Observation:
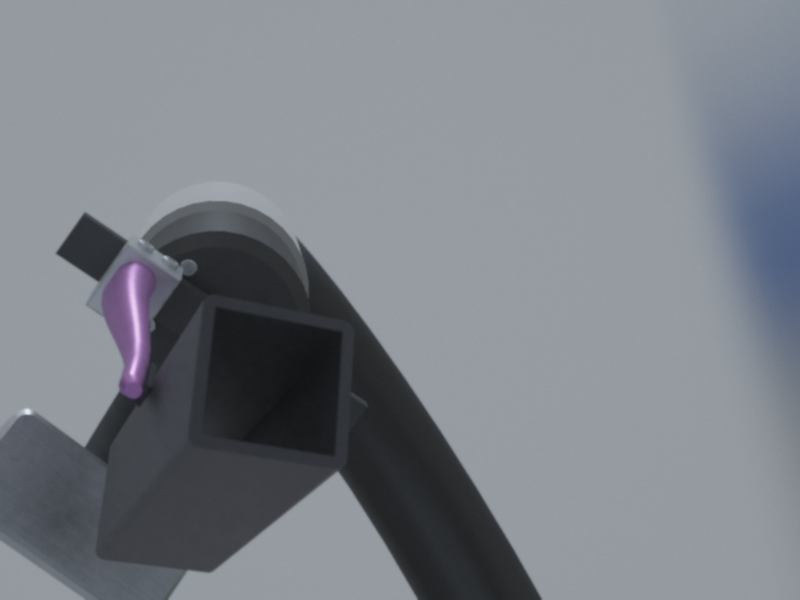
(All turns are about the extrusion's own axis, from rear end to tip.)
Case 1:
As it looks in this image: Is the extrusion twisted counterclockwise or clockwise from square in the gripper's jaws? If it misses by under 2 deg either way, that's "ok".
Counterclockwise
